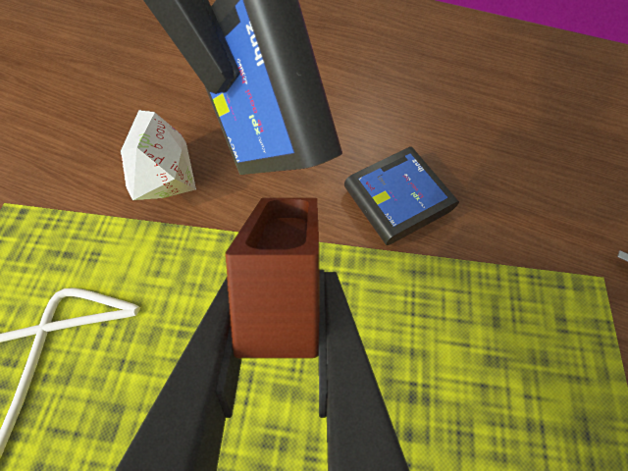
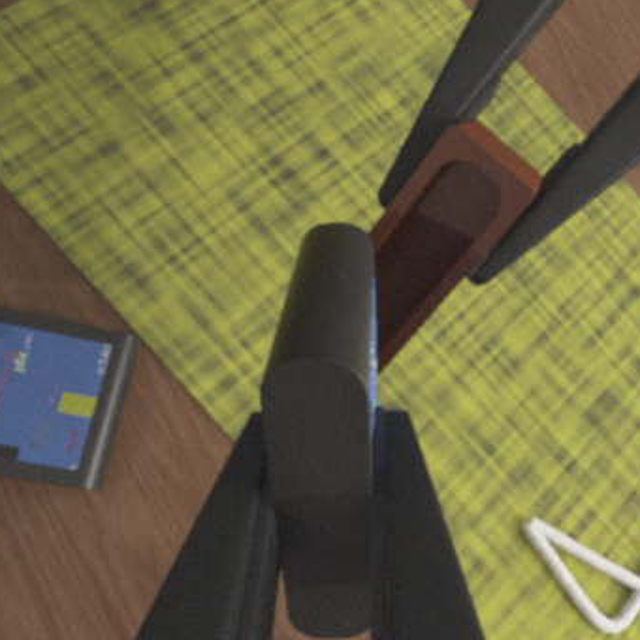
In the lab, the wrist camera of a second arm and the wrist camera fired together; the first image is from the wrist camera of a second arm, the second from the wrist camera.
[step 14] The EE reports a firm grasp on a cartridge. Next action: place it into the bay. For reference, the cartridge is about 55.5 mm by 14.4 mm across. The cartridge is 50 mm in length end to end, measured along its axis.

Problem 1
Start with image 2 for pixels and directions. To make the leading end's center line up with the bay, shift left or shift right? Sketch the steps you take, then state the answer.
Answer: Leading end at (342, 346), bay at (401, 272)
Gap along the axis ≈ 15.0 mm
Pushed straight in, it lands at (363, 324)
Its miss has a component of 39.4 px left
Scale that way ≈ 4.24 px/mm
Offset = 39.4 / 4.24 = 9.3 mm
Final answer: right
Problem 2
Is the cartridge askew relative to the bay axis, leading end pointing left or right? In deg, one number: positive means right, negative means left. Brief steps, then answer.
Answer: Leading end at (342, 346)
50 mm back along its center line: (323, 519)
If it were straight, that would be at (230, 468)
The difference has a component of 83.7 px right
At about 6.39 px/mm, that's 83.7 / 6.39 = 13.1 mm
Its back end leans asin(13.1 / 50) = 15° that way, so its leading end points left
Final answer: -15
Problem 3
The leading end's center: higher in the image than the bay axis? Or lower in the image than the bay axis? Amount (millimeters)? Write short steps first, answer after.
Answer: Leading end at (342, 346), bay at (401, 272)
Gap along the axis ≈ 15.0 mm
Pushed straight in, it lands at (363, 324)
Its miss has a component of 54.5 px down in the image
Scale that way ≈ 4.2 px/mm
Offset = 54.5 / 4.2 = 13.0 mm
Final answer: lower, 13.0 mm
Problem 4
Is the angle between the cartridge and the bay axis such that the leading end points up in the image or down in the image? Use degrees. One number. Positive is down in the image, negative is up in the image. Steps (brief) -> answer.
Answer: Leading end at (342, 346)
50 mm back along its center line: (323, 519)
If it were straight, that would be at (230, 468)
The difference has a component of 47.7 px down in the image
At about 5.84 px/mm, that's 47.7 / 5.84 = 8.2 mm
Its back end leans asin(8.2 / 50) = 9° that way, so its leading end points up in the image
Final answer: -9
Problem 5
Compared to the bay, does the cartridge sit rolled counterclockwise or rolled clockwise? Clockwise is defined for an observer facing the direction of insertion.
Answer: counterclockwise
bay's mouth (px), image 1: (282, 218)
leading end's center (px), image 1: (283, 165)
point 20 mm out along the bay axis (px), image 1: (281, 155)
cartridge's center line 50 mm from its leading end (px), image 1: (228, 7)
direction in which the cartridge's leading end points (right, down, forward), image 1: [0.31, 0.89, 0.33]
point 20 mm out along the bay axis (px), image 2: (377, 298)
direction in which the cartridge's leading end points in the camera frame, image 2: [-0.01, -0.50, 0.87]
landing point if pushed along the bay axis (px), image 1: (285, 206)
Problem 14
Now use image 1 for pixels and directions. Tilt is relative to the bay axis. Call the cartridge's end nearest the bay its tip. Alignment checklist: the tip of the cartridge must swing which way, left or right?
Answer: left
